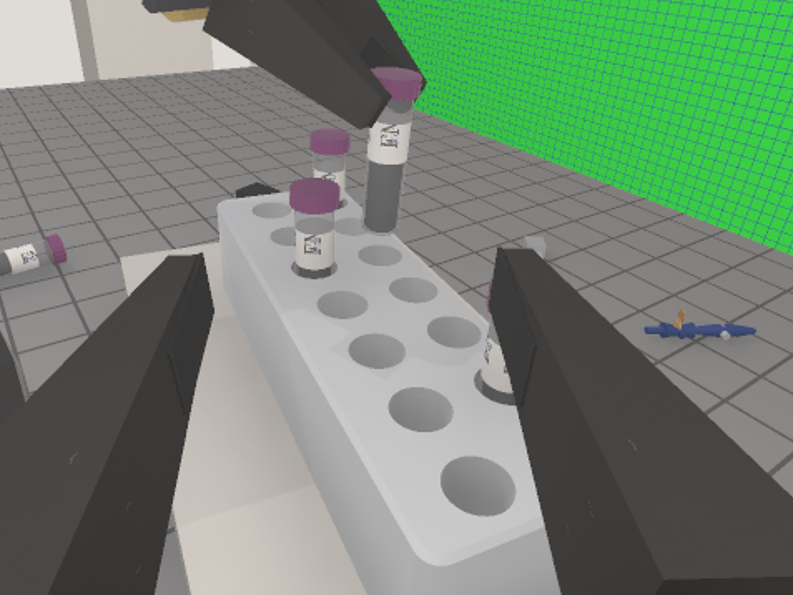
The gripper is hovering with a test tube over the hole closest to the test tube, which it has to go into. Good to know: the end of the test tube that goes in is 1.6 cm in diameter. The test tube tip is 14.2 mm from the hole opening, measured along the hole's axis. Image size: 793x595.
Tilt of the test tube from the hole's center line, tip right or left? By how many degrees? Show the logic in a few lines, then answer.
Tip at [379, 227]
50 mm back along its center line: [391, 113]
If it were straight, that would be at [386, 111]
The difference has a component of 4.8 px right
At about 2.59 px/mm, that's 4.8 / 2.59 = 1.9 mm
Its tail end leans asin(1.9 / 50) = 2° that way, so its tip points left
Answer: Left, 2°
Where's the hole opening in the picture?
[380, 255]
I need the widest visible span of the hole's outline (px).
44 px
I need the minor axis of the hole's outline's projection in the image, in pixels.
21 px
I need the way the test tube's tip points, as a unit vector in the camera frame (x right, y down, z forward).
[-0.07, 0.86, 0.51]
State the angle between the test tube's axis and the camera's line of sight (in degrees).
63°
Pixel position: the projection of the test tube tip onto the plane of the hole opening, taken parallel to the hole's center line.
[377, 256]
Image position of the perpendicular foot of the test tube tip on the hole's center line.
[382, 226]
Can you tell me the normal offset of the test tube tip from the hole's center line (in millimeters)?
1.9 mm
